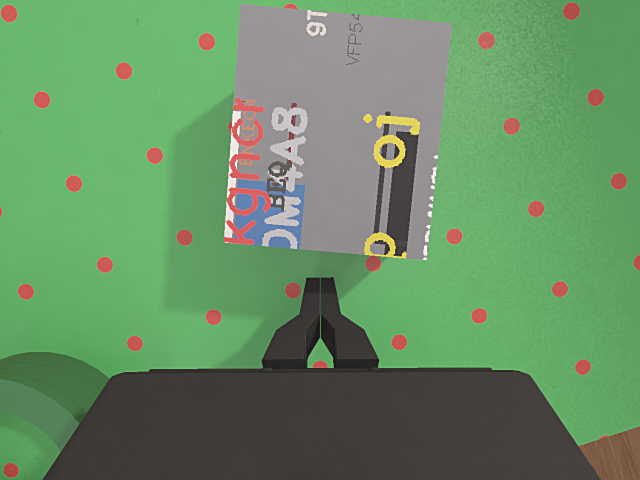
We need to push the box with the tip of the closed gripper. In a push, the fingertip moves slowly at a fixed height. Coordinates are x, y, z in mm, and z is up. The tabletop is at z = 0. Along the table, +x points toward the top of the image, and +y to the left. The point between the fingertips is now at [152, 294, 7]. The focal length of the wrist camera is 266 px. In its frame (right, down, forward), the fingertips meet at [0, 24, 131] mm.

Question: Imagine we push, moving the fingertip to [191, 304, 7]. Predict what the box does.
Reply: It slides, and turns clockwise by about 10° (seen from above).
